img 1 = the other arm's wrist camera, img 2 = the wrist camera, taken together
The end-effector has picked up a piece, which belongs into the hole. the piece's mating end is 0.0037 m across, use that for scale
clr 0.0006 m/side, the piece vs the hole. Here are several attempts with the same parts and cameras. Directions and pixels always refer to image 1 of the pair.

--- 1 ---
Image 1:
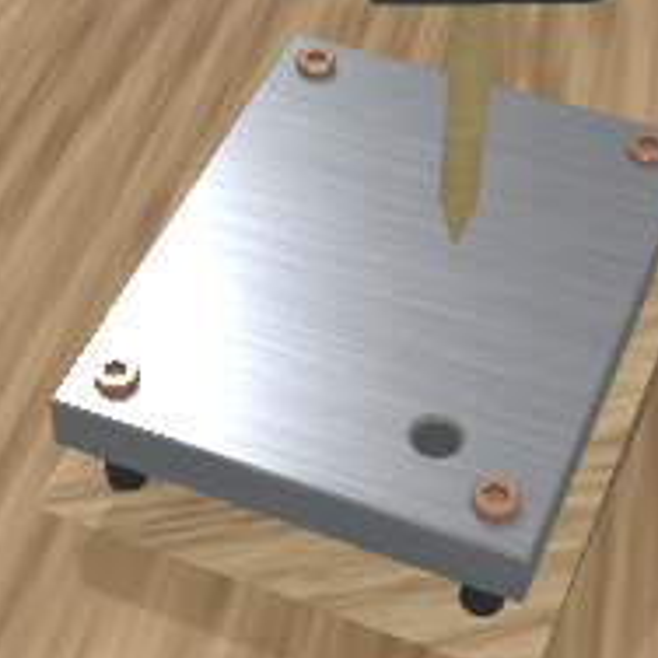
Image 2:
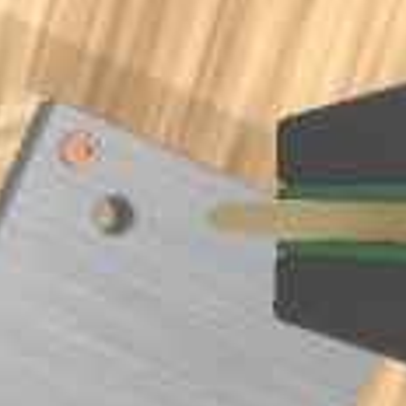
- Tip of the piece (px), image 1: (454, 241)
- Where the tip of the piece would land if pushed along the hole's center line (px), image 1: (436, 435)
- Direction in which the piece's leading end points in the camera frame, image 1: [0.03, 0.66, 0.75]

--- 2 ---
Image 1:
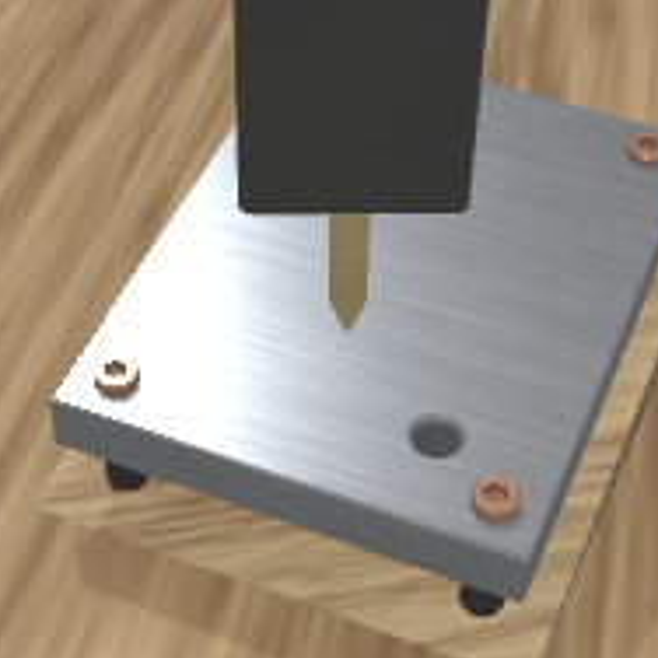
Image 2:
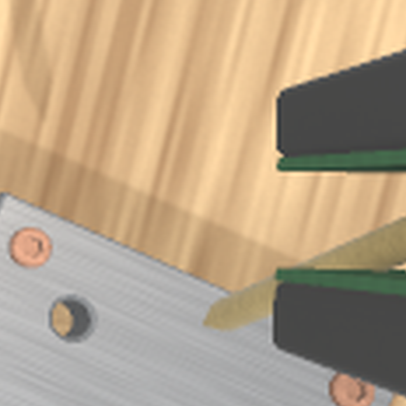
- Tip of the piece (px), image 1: (347, 329)
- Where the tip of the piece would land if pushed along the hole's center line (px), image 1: (343, 430)
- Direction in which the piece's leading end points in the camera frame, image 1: [0.04, 0.53, 0.84]
